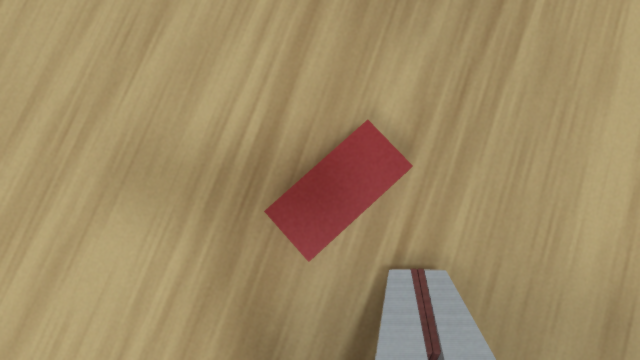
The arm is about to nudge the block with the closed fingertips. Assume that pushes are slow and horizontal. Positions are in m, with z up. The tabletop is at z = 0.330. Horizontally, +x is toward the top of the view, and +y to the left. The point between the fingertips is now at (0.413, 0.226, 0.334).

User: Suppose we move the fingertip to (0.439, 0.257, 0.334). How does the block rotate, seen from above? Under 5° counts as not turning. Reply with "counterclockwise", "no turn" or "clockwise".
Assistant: clockwise
